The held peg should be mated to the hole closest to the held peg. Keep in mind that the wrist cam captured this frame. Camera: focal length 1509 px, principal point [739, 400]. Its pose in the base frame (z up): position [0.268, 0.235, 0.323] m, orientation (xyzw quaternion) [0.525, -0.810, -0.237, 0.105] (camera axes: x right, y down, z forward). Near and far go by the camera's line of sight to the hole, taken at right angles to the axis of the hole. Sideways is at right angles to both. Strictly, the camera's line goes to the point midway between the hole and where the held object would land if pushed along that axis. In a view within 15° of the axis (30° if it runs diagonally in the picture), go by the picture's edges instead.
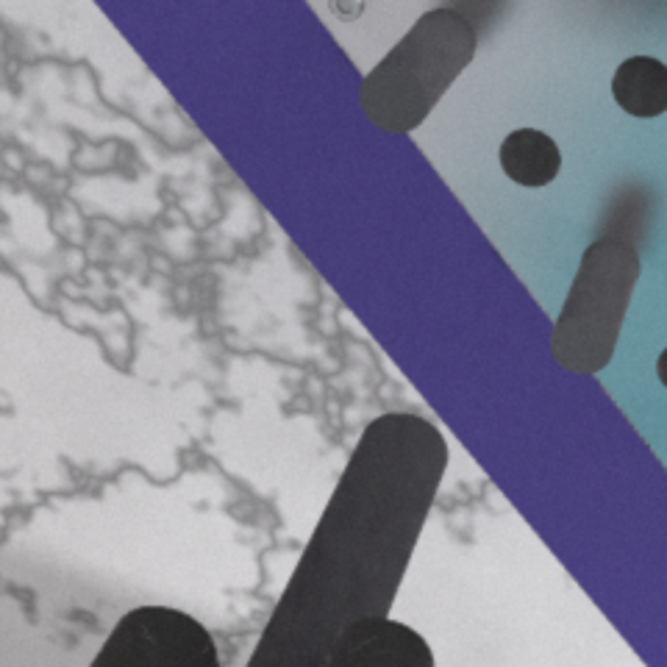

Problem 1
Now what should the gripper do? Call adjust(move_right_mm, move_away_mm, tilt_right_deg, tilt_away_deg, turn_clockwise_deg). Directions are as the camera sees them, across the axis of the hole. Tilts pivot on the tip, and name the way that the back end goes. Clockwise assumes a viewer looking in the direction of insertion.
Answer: adjust(-3.3, 2.1, -2, 1, 0)

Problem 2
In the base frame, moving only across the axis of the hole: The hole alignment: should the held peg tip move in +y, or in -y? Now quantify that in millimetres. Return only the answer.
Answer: +y, 3.6 mm

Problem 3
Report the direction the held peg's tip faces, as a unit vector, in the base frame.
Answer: [0.02, 0.03, -1.00]

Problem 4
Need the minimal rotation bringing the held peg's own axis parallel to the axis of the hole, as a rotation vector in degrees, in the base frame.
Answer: [-2, 1, 0]
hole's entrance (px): [530, 158]
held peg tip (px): [404, 450]
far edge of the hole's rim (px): [516, 183]
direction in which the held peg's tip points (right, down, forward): [0.04, -0.50, 0.87]
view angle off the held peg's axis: 35°
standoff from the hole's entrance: 83.7 mm
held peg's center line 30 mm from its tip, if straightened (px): [308, 636]
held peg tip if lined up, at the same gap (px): [367, 450]
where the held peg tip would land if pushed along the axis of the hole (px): [555, 157]
